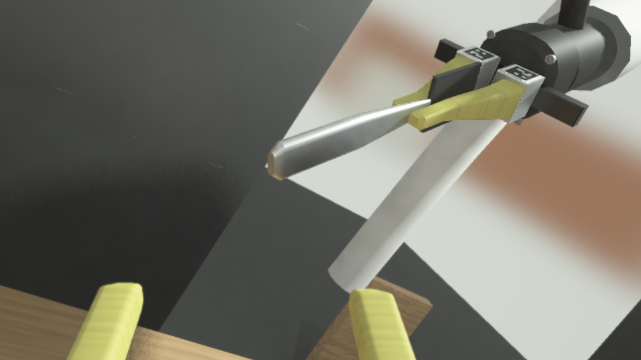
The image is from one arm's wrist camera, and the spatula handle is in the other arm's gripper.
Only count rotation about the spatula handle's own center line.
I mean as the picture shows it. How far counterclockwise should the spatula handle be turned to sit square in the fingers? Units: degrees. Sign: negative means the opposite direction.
-7.0
